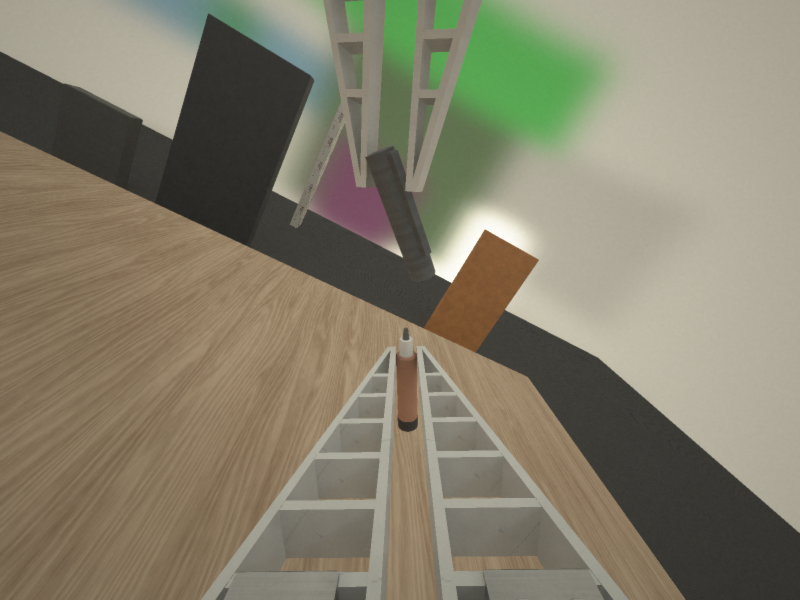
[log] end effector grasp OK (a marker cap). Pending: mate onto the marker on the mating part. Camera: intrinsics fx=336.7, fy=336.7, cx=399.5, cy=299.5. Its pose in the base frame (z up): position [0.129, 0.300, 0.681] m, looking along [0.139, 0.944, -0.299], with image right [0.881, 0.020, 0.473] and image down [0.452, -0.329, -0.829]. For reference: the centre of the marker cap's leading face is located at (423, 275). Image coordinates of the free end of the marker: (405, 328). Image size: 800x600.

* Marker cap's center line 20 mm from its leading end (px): (407, 230)
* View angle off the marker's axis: 63.2°
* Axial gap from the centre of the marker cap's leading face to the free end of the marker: 25.3 mm
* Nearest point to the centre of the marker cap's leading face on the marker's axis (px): (404, 273)
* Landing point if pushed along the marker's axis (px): (423, 331)
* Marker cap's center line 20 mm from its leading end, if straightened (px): (423, 225)

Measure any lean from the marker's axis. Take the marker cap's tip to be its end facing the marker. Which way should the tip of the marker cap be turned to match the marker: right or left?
Left

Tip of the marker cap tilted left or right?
Right

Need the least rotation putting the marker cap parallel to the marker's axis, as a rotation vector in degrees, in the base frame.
[-7, 18, -3]

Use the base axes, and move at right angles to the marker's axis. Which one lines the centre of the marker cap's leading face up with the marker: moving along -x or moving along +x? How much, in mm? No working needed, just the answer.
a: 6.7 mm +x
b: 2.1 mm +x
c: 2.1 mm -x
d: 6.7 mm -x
d

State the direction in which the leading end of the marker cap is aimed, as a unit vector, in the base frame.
[0.73, 0.17, -0.66]

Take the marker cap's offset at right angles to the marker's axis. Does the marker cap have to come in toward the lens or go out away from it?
out

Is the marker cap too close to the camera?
Yes.

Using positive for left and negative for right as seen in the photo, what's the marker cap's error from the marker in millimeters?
-7.7 mm

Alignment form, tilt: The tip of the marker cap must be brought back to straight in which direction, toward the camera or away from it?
The tip must be brought back 7.6° toward the camera.
